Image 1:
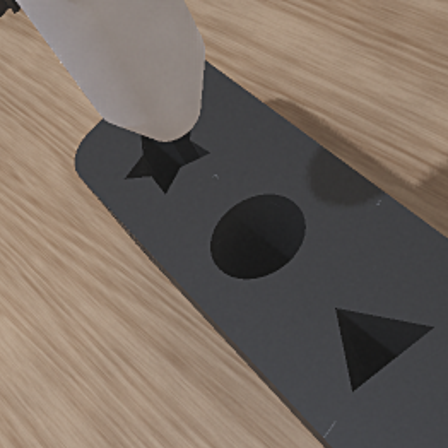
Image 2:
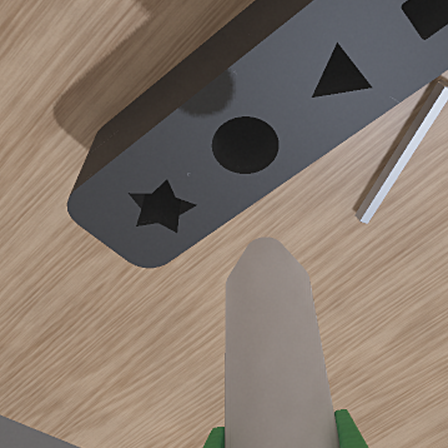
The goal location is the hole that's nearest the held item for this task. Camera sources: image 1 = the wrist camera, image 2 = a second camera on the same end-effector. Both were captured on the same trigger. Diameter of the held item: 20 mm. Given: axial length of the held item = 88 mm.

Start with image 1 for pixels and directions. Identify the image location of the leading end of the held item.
(173, 117)
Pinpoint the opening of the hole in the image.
(256, 236)
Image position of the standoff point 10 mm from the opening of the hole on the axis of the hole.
(243, 214)
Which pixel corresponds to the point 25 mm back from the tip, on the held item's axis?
(113, 18)
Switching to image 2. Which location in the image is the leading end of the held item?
(264, 252)
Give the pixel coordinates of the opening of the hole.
(245, 146)
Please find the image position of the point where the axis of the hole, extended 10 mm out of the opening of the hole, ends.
(246, 162)
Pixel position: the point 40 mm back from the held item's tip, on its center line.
(277, 395)
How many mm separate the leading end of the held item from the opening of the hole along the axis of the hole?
51.0 mm
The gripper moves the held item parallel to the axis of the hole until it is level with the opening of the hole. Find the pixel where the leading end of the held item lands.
(257, 147)
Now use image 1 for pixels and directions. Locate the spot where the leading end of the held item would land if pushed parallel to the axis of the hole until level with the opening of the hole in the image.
(254, 251)
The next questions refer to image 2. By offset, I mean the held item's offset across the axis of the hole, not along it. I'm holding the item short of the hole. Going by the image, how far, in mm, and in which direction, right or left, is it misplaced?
4.0 mm, right
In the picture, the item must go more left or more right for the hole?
More left
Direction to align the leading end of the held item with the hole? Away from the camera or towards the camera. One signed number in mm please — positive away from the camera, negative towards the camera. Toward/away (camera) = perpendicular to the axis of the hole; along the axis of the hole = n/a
-0.6
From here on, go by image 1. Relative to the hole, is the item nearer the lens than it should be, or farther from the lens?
Nearer
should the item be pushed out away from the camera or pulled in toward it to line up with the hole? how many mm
pushed out away from the camera, 3.4 mm
